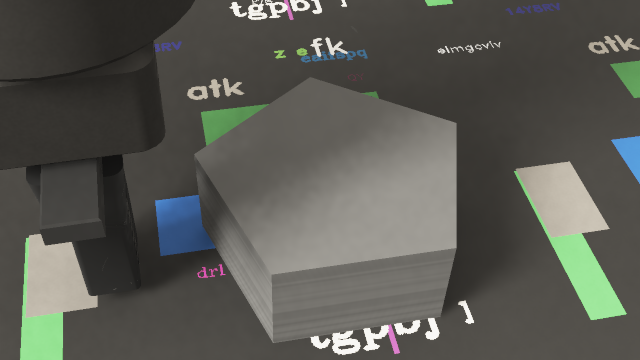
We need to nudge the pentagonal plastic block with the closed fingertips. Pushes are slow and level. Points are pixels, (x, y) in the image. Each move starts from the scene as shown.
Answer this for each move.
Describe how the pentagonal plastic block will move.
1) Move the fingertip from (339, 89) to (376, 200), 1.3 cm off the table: It slides, and turns clockwise by about 20° (seen from above).
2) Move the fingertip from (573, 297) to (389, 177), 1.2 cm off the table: It slides, and turns counterclockwise by about 25° (seen from above).
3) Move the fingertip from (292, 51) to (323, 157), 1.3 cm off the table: It slides along with almost no turn.
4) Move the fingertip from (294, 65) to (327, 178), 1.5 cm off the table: It slides along with almost no turn.
